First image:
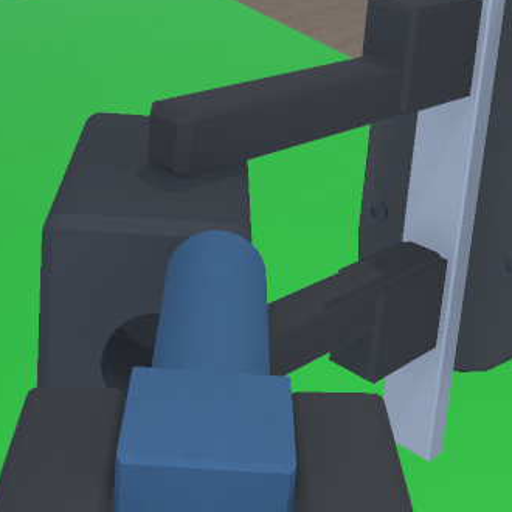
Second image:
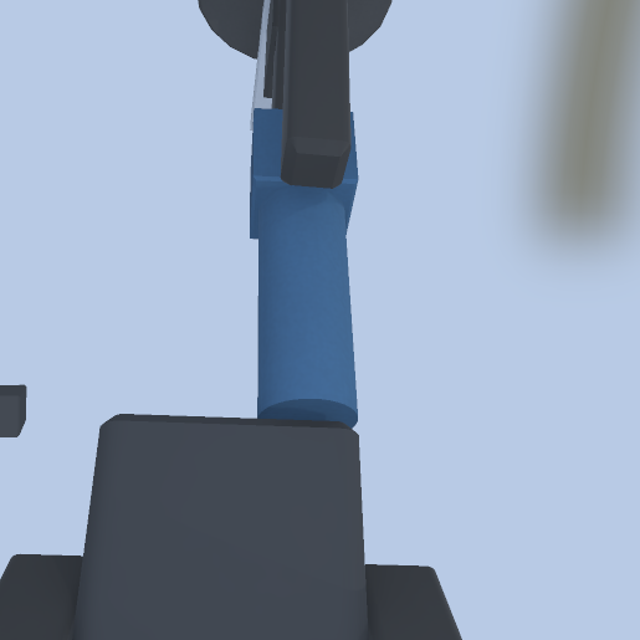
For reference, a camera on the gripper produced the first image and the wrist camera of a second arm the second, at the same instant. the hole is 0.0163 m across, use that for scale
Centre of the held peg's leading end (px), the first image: [216, 276]
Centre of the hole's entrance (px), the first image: [159, 365]
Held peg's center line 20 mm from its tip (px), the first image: [211, 356]
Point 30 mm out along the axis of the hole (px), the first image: [142, 508]
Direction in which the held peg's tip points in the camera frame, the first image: [-0.01, -0.26, 0.97]
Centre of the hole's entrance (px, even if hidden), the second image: [198, 444]
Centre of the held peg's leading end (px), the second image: [307, 420]
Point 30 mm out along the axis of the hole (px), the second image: [209, 266]
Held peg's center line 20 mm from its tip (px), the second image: [303, 295]
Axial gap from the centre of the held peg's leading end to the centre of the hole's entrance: 1.3 mm
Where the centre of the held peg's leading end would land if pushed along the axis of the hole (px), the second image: [307, 429]
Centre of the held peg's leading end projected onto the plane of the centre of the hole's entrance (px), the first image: [216, 272]
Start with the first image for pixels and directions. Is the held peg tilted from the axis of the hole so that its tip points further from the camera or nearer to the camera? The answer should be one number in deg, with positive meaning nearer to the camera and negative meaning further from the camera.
1
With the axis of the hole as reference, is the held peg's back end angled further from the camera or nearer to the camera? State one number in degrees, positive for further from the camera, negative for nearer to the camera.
1
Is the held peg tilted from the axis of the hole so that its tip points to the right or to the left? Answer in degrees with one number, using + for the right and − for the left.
1
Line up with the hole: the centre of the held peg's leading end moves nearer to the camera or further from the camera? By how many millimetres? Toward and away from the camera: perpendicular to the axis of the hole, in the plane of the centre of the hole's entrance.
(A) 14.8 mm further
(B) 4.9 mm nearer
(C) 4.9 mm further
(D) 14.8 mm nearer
A
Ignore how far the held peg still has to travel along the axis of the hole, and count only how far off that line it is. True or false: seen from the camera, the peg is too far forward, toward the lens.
True
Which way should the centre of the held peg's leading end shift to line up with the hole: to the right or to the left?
Left
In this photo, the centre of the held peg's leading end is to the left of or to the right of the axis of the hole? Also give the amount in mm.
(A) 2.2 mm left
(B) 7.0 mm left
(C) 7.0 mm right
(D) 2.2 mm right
C
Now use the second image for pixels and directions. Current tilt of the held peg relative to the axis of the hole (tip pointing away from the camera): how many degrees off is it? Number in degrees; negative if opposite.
-1
